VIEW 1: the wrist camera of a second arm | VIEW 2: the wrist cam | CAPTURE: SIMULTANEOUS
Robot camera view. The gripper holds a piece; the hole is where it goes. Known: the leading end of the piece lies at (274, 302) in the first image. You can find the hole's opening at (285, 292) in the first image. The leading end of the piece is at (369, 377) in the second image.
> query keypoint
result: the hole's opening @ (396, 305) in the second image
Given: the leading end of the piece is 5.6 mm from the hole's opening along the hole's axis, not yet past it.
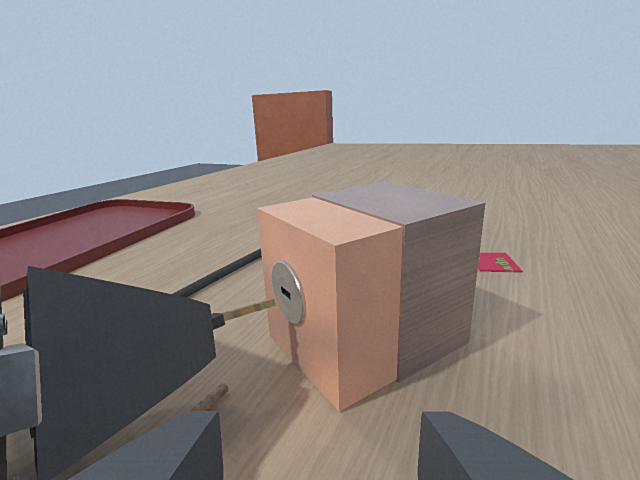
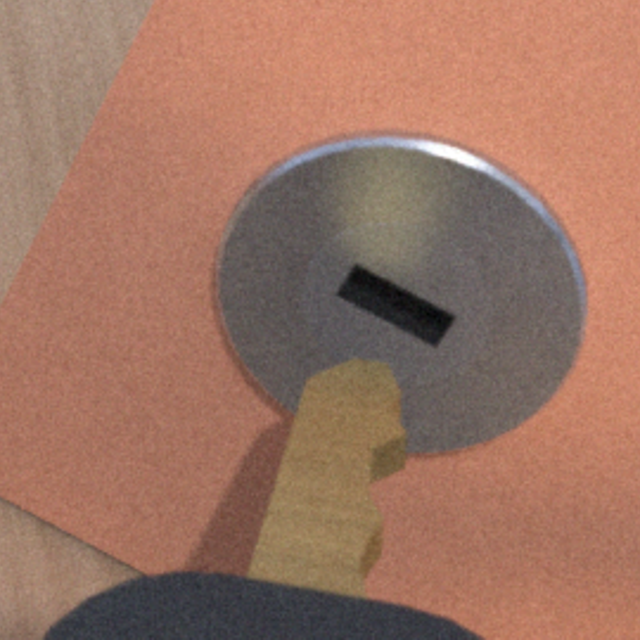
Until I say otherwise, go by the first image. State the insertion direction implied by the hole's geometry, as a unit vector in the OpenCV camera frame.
[0.84, -0.21, 0.50]

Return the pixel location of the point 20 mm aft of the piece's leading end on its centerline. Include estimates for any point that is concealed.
(226, 316)

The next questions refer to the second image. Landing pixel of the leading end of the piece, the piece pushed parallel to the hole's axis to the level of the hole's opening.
(379, 328)

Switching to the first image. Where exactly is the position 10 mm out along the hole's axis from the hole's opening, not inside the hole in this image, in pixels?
(263, 300)

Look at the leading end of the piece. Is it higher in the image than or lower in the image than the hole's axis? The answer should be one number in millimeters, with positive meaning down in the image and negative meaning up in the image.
2

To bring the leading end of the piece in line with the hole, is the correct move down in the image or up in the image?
up

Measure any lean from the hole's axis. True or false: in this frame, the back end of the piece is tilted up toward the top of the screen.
True

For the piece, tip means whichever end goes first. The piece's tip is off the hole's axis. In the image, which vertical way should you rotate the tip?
Up

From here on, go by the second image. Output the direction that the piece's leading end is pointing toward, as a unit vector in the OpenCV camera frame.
[0.23, -0.33, 0.92]

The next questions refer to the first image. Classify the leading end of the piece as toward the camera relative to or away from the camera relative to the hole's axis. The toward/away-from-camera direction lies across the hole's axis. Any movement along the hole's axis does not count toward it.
away

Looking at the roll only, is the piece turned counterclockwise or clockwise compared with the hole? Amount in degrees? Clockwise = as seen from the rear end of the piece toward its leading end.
counterclockwise, 25 degrees

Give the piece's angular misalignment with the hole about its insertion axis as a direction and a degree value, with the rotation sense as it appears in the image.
anticlockwise 25 deg

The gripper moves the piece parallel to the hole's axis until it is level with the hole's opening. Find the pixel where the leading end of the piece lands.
(286, 297)

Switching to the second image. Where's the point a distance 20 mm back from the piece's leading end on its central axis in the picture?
(319, 586)

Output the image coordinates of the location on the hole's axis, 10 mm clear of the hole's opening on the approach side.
(379, 394)

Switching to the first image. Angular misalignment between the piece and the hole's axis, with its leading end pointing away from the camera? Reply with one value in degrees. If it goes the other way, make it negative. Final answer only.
-1
